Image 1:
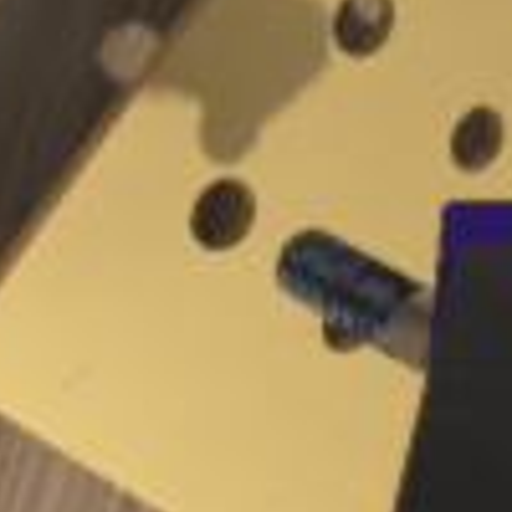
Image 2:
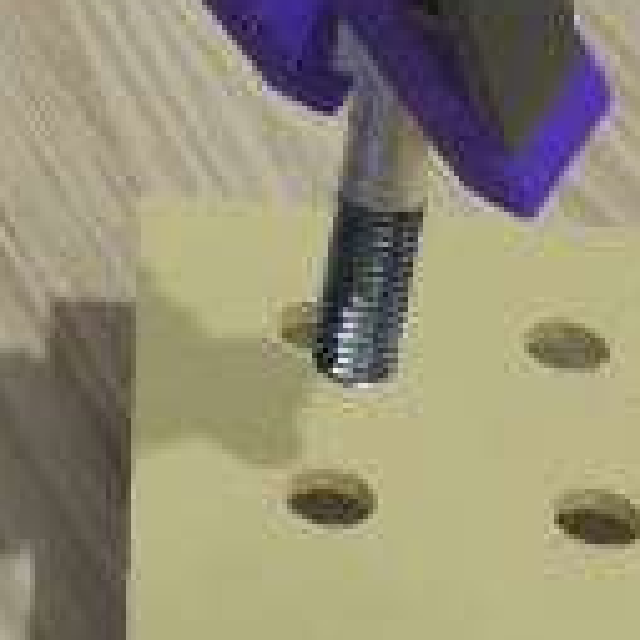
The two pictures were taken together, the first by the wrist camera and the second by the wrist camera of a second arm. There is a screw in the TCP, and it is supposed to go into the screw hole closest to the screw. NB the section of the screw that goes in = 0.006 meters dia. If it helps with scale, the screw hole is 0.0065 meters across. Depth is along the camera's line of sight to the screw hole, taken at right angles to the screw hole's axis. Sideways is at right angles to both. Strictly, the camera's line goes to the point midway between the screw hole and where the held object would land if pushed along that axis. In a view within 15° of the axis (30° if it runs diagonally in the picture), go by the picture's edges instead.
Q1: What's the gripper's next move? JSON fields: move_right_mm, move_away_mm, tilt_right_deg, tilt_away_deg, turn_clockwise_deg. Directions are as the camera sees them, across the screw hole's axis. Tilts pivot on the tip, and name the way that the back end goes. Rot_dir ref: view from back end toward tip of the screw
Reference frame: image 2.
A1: {"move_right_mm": 0.0, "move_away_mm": 0.1, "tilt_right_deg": 0, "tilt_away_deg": 0, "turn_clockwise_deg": 0}
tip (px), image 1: (304, 262)
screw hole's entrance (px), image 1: (223, 214)
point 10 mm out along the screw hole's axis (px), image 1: (292, 253)
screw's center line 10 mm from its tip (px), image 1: (382, 306)
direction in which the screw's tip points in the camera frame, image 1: [-0.66, -0.32, 0.68]
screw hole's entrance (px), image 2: (330, 496)
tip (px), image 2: (353, 364)
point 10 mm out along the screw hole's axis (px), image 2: (349, 383)
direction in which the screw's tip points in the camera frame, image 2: [-0.05, 0.78, 0.63]
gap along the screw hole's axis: 11.8 mm
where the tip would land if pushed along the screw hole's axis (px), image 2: (330, 498)
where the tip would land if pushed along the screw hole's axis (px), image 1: (222, 216)
